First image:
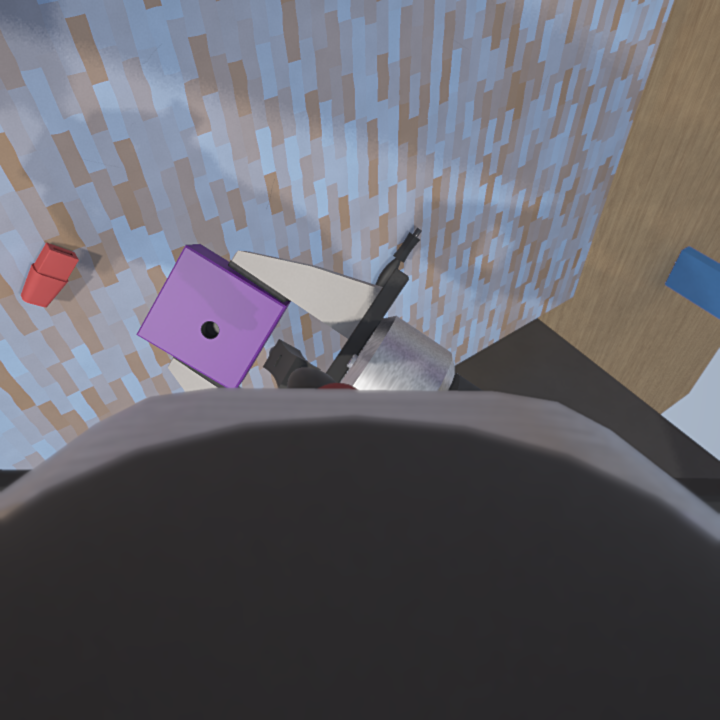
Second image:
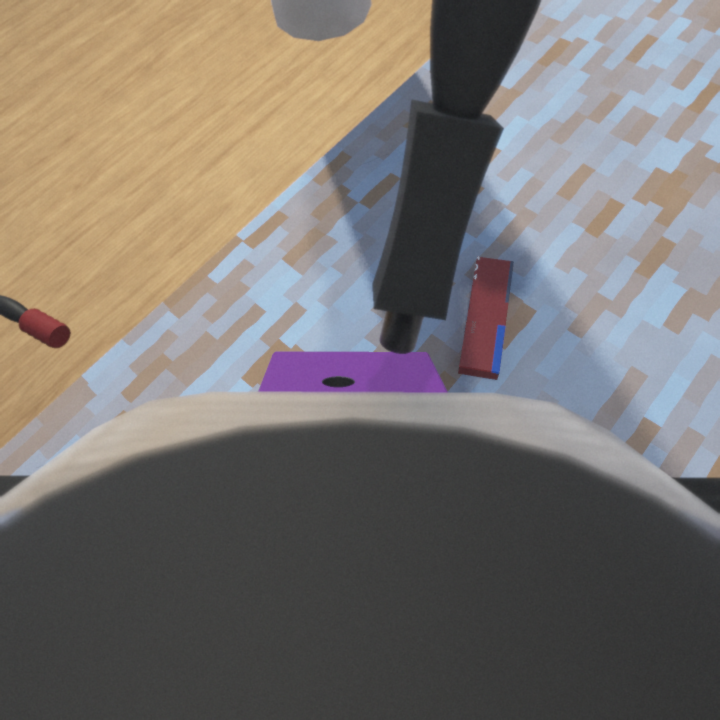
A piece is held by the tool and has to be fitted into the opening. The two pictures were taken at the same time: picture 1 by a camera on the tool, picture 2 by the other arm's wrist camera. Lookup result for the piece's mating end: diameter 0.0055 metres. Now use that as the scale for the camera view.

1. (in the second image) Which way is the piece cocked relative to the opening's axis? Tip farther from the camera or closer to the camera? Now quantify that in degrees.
Farther, 15.8°
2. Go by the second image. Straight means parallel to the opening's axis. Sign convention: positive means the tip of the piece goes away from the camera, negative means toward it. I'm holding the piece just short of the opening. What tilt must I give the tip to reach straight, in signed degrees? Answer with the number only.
-15.8
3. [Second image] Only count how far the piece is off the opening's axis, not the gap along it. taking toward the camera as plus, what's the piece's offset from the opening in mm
+24 mm
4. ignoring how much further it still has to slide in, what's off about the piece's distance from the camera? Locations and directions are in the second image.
it's too close
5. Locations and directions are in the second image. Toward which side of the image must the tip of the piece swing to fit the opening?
Right
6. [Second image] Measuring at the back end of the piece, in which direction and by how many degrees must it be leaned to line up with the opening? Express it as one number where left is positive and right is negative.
+9.8°
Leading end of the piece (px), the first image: (277, 353)
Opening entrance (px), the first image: (210, 330)
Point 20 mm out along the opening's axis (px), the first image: (193, 340)
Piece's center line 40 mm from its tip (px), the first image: (306, 386)
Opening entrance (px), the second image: (338, 381)
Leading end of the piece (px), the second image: (397, 344)
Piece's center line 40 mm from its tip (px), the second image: (473, 42)
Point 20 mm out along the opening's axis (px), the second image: (338, 280)
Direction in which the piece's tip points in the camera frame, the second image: [-0.18, 0.82, 0.54]
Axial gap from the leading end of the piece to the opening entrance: 0.015 m
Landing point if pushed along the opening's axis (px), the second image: (394, 433)
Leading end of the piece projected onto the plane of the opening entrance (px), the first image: (282, 344)
